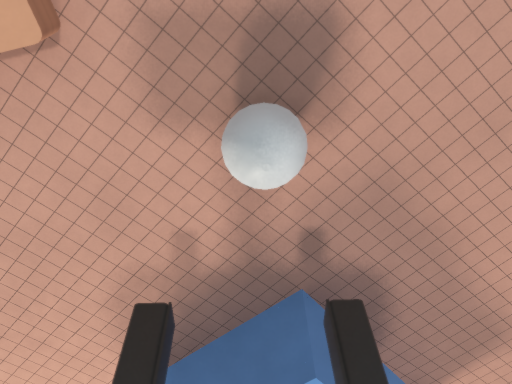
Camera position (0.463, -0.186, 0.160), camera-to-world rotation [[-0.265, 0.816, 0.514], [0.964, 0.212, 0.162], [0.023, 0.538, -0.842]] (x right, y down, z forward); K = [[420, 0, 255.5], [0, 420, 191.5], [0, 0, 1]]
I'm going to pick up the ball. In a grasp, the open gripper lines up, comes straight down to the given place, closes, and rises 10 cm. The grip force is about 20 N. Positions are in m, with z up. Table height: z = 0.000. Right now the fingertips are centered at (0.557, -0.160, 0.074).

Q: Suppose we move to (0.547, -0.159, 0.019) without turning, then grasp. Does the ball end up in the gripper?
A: No

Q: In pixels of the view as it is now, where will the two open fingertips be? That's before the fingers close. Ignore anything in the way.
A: (200, 189) and (314, 187)

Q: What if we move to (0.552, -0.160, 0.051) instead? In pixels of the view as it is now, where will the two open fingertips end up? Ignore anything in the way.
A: (185, 250) and (319, 248)

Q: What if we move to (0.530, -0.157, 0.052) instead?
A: (210, 201) and (354, 199)

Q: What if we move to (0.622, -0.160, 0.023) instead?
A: (166, 320) and (260, 318)

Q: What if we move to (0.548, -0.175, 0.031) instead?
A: (155, 199) and (278, 197)

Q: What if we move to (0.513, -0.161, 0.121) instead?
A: (171, 364) and (473, 358)

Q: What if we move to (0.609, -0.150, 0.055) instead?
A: (185, 366) and (297, 364)

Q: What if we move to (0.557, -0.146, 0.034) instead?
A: (225, 237) and (342, 235)

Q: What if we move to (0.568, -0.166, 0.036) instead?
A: (168, 252) and (285, 250)
